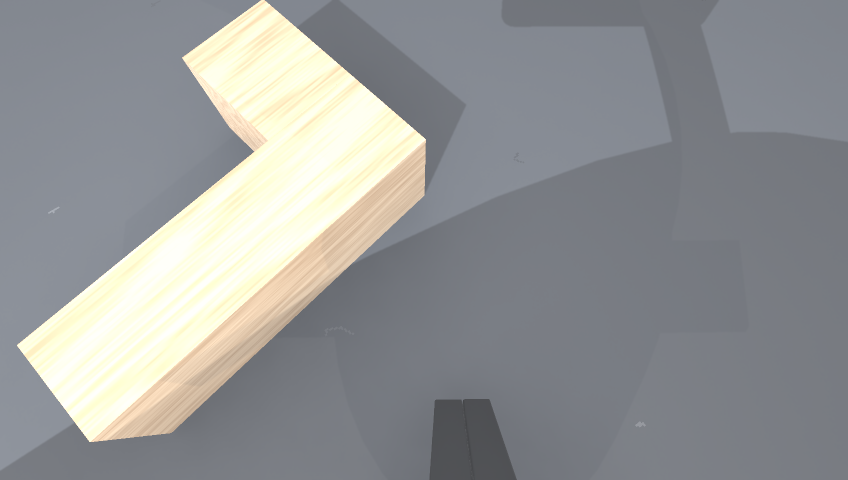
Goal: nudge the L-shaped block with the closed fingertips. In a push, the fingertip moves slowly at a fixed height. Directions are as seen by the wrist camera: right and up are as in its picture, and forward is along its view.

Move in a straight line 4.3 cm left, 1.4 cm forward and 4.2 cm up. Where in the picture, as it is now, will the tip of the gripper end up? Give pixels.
(295, 245)

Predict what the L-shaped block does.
It slides along with almost no turn.

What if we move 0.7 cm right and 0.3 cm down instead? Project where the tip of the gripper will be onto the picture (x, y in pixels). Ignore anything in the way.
(492, 435)

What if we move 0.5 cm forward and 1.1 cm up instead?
(460, 371)
